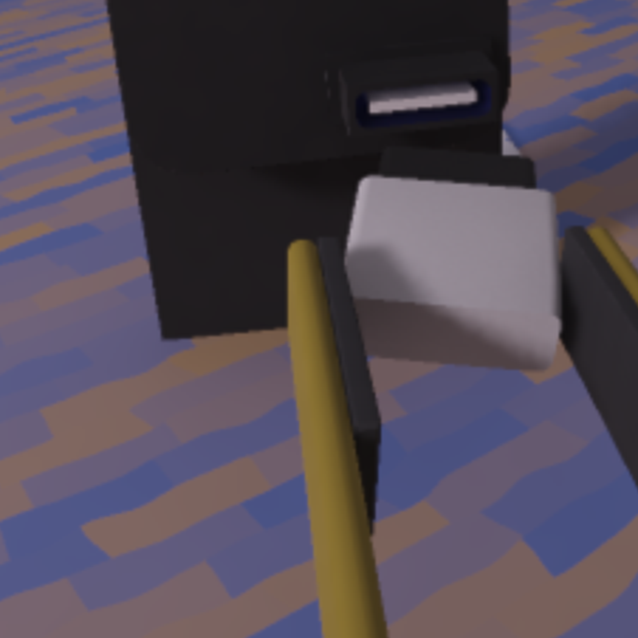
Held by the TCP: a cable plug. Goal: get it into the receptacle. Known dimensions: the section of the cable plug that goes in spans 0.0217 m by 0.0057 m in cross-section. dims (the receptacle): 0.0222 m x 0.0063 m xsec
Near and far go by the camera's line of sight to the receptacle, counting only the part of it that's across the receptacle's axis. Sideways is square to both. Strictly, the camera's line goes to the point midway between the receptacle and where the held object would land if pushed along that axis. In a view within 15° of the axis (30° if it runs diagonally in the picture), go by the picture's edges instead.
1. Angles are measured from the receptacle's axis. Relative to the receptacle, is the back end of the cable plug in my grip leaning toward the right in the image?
No

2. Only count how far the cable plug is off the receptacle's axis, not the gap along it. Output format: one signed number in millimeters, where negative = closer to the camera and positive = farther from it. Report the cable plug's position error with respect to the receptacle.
1.5

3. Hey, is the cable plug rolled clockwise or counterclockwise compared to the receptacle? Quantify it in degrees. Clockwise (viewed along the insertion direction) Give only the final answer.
clockwise, 5°

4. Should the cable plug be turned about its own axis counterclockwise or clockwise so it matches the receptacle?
counterclockwise
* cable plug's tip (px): [457, 167]
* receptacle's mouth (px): [424, 104]
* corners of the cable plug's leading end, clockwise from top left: [382, 144], [536, 156], [531, 190], [380, 178]
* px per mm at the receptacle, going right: 6.2
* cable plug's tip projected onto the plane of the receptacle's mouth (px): [427, 112]
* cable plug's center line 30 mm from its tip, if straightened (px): [514, 271]
